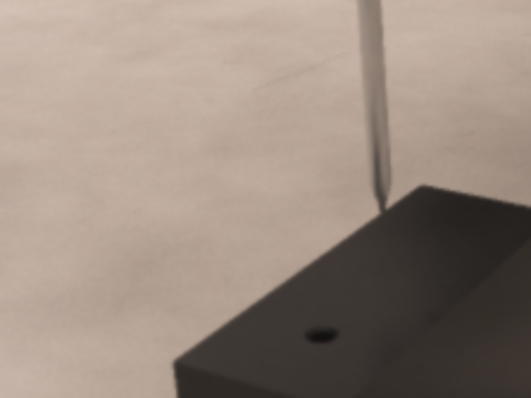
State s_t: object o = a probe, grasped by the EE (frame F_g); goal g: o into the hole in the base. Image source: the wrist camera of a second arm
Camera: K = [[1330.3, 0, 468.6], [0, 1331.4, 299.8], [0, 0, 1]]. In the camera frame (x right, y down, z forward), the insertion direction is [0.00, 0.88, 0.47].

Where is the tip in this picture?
[382, 214]
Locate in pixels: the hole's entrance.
[321, 334]
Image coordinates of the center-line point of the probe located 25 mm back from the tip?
[370, 31]
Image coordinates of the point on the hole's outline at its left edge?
[308, 335]
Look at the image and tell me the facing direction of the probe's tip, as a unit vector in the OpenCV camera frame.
[0.02, 0.86, 0.50]
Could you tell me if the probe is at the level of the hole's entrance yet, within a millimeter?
No
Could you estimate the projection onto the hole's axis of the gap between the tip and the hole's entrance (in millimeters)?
8.5 mm
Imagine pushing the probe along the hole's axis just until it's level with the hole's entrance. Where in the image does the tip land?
[384, 271]
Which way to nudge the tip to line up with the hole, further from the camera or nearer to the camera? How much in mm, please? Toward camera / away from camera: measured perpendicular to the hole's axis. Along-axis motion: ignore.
Nearer, 16.6 mm
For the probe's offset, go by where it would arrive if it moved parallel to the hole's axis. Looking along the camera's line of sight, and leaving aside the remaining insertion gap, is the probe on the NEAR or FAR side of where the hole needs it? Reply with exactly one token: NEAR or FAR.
FAR
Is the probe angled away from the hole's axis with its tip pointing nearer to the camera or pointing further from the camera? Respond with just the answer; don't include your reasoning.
Further
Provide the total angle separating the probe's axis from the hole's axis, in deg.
3°
